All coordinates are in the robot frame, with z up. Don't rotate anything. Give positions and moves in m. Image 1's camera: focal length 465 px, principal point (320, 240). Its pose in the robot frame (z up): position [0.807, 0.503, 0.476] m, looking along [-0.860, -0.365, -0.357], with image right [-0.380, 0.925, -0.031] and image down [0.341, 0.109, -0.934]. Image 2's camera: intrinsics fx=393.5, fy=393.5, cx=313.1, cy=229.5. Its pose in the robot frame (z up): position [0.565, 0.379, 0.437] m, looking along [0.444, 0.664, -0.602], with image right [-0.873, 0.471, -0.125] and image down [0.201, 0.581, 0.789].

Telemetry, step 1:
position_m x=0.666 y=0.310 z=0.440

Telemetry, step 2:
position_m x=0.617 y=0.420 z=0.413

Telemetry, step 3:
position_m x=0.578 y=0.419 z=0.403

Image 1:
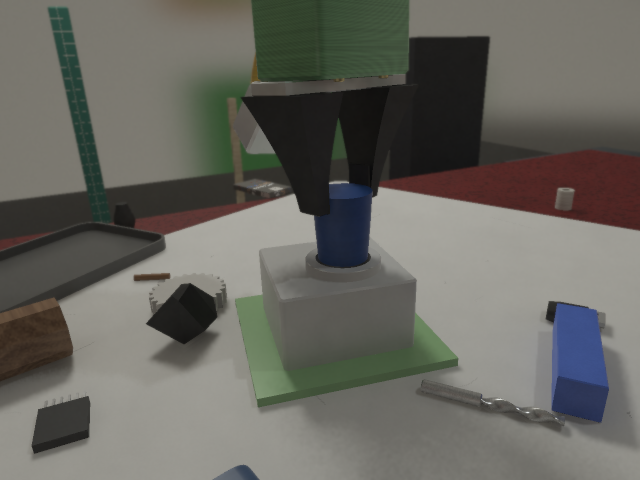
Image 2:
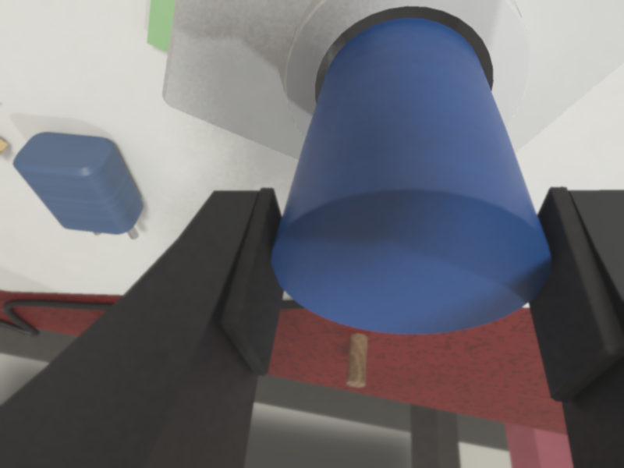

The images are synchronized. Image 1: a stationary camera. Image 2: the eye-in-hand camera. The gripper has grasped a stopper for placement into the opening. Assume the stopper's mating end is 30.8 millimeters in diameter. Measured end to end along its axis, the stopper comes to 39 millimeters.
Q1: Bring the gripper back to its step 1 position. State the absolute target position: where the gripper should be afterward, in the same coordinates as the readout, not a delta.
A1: x=0.666 y=0.310 z=0.440
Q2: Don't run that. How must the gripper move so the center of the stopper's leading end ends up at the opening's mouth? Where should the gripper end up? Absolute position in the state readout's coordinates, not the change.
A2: x=0.578 y=0.419 z=0.403
